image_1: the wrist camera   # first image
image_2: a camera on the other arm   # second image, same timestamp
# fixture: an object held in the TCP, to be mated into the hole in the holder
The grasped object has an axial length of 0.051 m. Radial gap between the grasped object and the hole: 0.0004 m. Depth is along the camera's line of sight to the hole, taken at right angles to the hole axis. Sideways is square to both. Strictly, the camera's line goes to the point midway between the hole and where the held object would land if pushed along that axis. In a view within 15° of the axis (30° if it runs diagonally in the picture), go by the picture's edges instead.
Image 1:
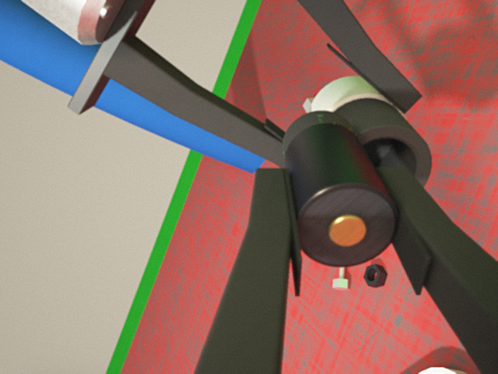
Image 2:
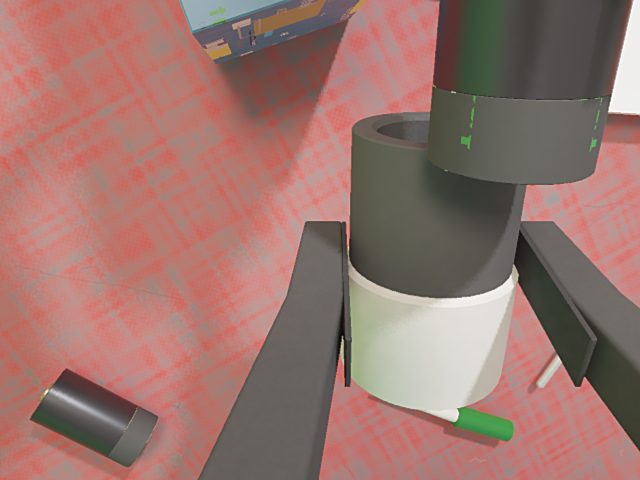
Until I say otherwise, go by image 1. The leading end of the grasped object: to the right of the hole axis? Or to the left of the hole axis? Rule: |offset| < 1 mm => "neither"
left
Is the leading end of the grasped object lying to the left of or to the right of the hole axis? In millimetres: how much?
left, 15.9 mm
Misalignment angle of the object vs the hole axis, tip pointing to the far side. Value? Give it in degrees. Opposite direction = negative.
0.0
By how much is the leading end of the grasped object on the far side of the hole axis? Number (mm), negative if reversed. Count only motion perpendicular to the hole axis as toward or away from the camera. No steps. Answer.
-21.7
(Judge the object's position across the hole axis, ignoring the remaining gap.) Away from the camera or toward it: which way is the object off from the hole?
toward
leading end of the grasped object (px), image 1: (318, 144)
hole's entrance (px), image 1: (381, 172)
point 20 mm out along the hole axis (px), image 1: (398, 201)
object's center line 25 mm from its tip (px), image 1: (330, 179)
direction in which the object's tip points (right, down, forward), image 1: [-0.01, -0.51, 0.86]
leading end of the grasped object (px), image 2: (506, 161)
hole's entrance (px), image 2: (440, 127)
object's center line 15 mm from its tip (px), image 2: (521, 64)
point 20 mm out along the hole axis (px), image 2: (450, 24)
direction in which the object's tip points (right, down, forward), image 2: [-0.01, 0.91, 0.41]
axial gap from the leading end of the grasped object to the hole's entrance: 0.1 mm
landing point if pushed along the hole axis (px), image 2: (506, 162)
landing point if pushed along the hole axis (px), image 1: (318, 144)
